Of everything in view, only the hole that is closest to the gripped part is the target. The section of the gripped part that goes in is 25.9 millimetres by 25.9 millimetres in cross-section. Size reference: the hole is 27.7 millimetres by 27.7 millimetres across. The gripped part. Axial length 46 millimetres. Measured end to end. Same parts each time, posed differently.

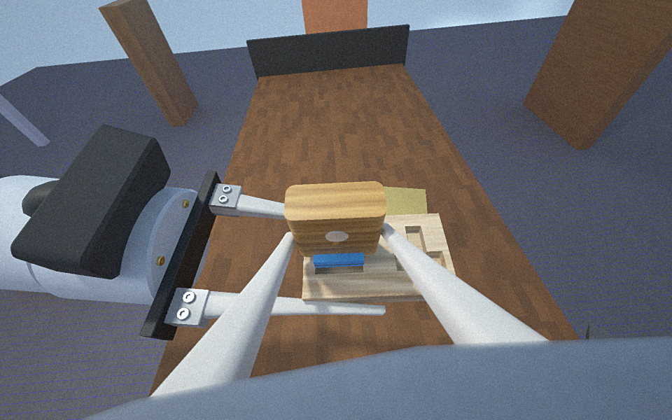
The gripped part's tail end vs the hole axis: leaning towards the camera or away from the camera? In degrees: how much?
0°

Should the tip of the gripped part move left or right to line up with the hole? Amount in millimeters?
0.0 mm

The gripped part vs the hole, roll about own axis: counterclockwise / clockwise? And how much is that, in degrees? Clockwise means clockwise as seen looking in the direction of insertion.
0°

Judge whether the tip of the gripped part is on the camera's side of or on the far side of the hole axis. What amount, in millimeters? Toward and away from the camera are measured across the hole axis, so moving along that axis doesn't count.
Far side, 0.1 mm

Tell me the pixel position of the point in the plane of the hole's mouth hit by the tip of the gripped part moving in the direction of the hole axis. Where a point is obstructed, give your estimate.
(338, 249)

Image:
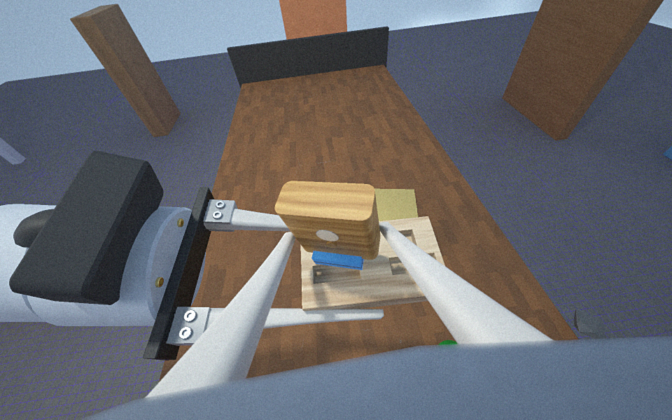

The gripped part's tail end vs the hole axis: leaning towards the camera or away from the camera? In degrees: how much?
Away, 2°

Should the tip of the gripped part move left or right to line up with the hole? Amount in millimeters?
Left, 5.4 mm

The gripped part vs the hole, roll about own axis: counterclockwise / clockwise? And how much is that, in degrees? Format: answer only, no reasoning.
Clockwise, 18°

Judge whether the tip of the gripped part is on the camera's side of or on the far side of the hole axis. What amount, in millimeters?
Far side, 2.0 mm

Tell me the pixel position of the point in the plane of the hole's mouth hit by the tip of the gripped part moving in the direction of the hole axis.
(343, 254)

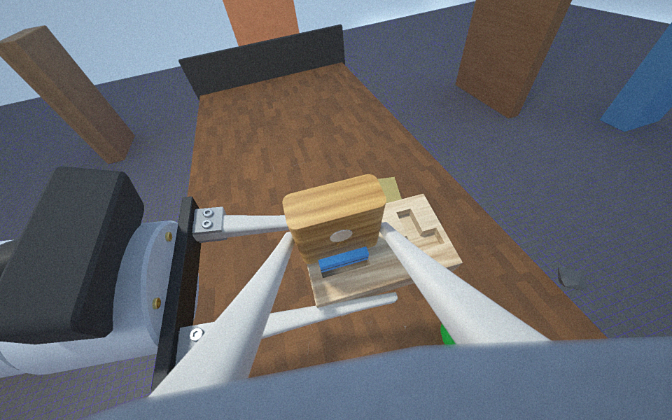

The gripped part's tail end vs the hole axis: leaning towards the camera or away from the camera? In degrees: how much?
0°

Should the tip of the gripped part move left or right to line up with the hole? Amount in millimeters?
Right, 0.6 mm

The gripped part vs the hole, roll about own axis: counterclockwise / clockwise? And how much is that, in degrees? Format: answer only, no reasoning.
0°

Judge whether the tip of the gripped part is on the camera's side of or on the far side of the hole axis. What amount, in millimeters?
Camera's side, 0.1 mm

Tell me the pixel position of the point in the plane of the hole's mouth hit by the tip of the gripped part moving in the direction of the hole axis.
(338, 249)

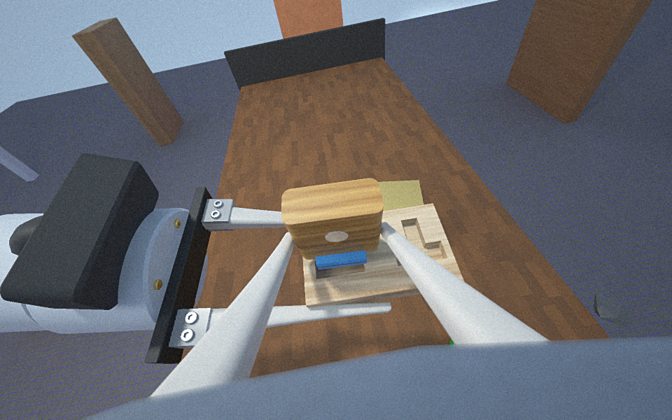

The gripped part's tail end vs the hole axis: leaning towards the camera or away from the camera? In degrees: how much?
0°

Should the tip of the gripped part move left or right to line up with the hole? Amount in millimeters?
Left, 2.3 mm

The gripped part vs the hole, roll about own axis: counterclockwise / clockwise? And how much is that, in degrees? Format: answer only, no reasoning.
Clockwise, 2°

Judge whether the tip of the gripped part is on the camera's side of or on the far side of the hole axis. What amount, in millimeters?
Far side, 1.2 mm

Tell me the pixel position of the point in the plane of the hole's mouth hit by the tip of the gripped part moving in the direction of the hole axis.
(341, 249)

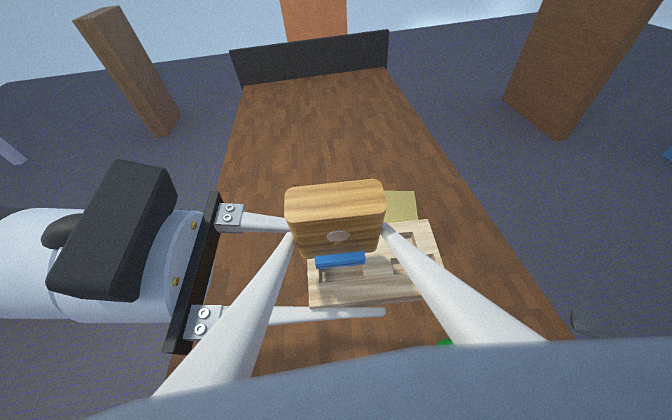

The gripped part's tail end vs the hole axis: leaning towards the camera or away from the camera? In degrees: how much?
0°

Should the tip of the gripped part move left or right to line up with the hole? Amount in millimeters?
0.0 mm

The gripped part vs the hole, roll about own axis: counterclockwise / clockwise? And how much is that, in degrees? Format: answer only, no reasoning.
0°

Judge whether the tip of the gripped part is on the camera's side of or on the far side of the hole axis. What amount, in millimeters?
0.0 mm

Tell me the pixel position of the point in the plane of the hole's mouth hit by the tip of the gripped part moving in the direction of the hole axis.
(339, 259)

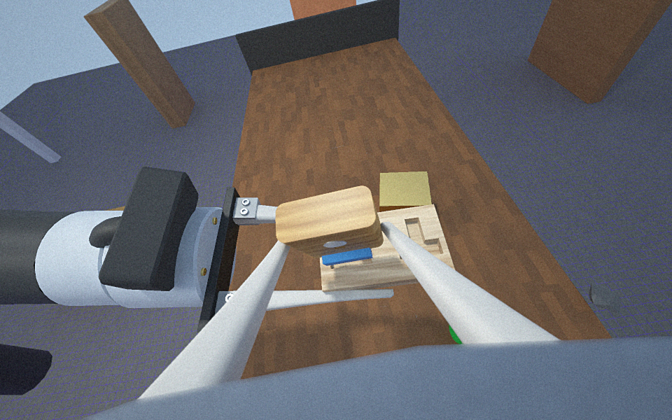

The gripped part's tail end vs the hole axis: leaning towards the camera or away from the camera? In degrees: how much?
Towards, 5°

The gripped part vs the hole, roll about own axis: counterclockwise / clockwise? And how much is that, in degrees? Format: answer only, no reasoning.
0°

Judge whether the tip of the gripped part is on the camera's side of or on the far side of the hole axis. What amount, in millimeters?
Camera's side, 6.1 mm

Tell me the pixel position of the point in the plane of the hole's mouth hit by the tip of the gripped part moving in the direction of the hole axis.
(350, 254)

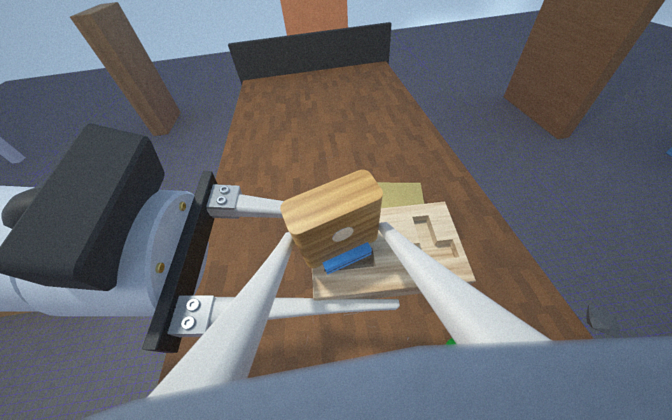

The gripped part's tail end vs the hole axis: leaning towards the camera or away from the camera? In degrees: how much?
0°

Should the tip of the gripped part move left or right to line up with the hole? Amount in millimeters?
Right, 4.1 mm

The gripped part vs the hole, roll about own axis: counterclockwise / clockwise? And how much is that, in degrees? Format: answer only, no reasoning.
Counterclockwise, 18°

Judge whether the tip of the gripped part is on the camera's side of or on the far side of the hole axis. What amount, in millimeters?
Camera's side, 0.1 mm

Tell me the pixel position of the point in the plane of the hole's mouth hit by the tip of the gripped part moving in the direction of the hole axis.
(339, 245)

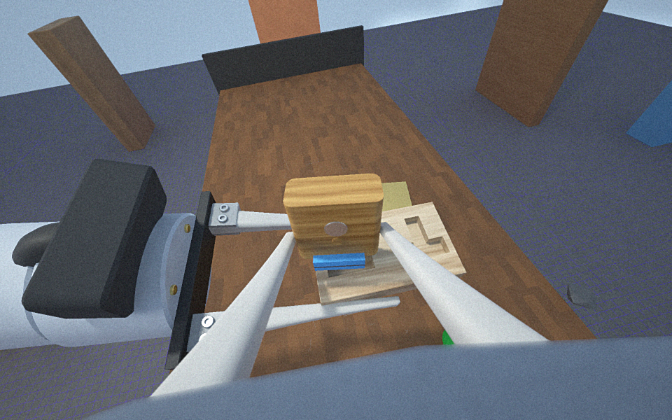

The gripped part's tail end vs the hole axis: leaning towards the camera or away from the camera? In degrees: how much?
Away, 10°

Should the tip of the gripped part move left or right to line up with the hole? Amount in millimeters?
Right, 4.4 mm

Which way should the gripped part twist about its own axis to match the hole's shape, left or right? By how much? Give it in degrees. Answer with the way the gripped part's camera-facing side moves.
Right, 9°

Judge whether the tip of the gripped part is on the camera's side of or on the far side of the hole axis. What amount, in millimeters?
Camera's side, 4.1 mm

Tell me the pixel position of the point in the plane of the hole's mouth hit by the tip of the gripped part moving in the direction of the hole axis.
(339, 257)
